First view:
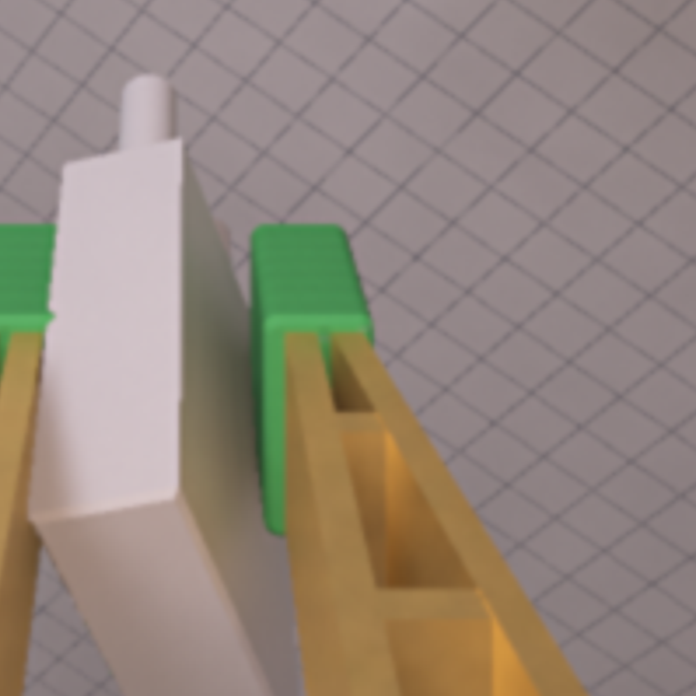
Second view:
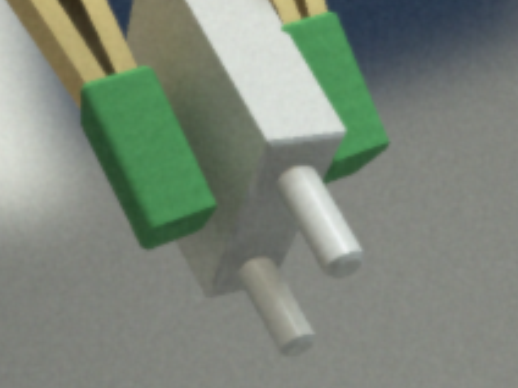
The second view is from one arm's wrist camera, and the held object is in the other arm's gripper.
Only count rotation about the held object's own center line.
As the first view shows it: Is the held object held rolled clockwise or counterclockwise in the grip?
counterclockwise
